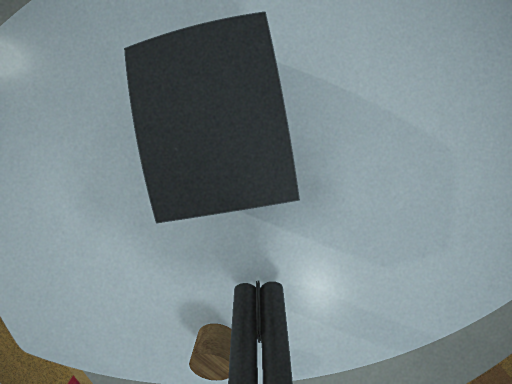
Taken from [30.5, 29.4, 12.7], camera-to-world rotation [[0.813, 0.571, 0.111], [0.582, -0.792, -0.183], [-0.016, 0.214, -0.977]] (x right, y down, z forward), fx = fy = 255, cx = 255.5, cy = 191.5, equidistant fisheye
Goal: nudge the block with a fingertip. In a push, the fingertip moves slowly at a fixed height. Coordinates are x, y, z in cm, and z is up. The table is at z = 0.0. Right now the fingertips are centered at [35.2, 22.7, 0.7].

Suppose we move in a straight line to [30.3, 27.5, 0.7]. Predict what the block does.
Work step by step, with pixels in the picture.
The push goes from [258, 287] to [232, 166].
In the picture, it goes mostly up.
The center of mass is at [218, 120]. Projected to the push's height, it's at [224, 123].
The push's line passes through the center of mass.
Pushing up, through the center of mass, slides it with almost no turn.
Answer: It slides along with almost no turn.

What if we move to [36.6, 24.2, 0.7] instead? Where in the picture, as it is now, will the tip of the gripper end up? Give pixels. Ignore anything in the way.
[294, 282]

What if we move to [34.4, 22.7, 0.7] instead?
[246, 280]

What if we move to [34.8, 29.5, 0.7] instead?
[332, 187]

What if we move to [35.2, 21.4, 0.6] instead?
[244, 301]
